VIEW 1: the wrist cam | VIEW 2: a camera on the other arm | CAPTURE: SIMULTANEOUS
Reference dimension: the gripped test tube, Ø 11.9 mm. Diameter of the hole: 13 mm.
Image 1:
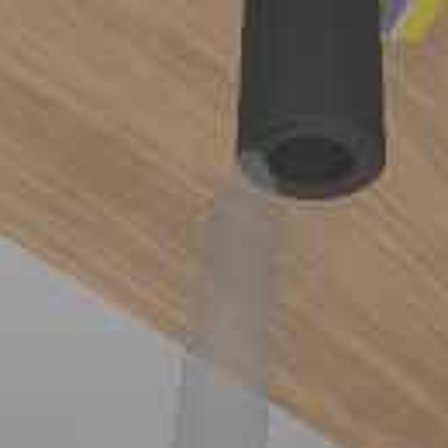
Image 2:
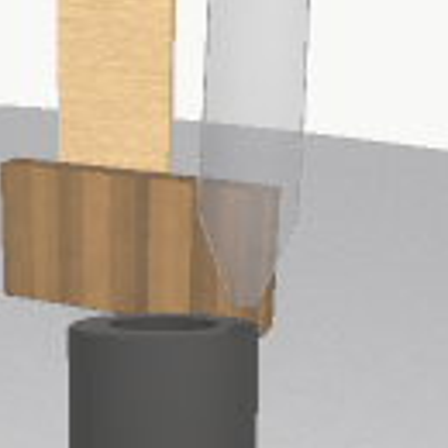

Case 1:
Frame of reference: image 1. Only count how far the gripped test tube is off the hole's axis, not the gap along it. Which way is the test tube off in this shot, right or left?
It's off to the left.
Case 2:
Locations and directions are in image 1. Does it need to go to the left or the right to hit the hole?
right
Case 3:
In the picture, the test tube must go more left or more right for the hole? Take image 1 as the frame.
More right
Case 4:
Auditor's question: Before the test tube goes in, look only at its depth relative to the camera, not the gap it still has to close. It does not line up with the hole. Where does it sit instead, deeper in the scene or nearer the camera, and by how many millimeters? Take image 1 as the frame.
Nearer the camera, 3.7 mm
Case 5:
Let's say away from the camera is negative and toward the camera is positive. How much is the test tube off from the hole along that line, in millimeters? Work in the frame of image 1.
+3.7 mm
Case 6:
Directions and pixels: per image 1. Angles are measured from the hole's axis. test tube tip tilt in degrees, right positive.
3.2
